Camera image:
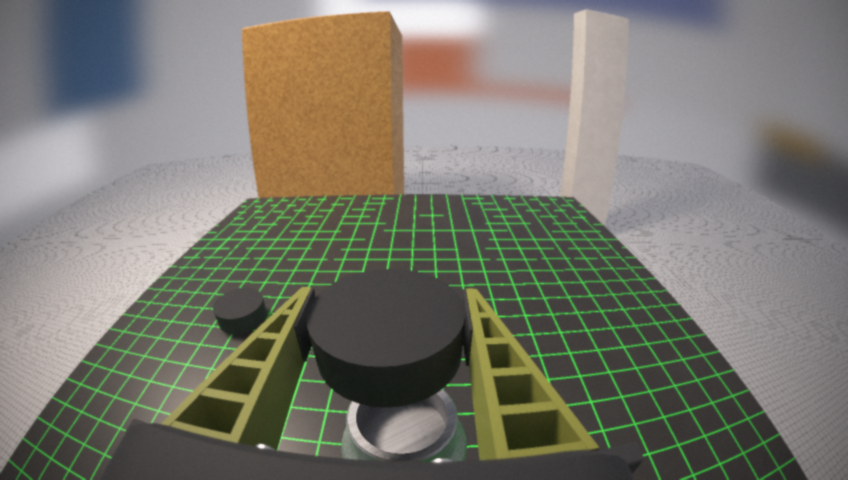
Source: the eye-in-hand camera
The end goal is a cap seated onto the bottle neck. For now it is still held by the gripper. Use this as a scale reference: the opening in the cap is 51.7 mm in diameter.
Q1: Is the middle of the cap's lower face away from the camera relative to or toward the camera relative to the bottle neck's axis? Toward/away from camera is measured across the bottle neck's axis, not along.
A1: away
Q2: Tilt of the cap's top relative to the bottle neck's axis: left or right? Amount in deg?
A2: 0°
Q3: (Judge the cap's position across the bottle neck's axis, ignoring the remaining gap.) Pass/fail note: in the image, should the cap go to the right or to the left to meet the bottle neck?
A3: To the right
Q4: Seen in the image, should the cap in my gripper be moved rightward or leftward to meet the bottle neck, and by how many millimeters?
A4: Rightward, 3 mm
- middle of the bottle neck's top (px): (401, 414)
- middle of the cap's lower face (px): (388, 350)
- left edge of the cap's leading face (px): (317, 353)
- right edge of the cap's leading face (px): (460, 344)
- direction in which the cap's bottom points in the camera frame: [0.00, 0.90, 0.44]
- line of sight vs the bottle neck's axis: 36°
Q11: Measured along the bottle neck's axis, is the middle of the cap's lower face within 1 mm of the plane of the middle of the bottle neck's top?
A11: no
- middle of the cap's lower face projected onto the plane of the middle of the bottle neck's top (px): (394, 409)
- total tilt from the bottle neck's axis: 0°
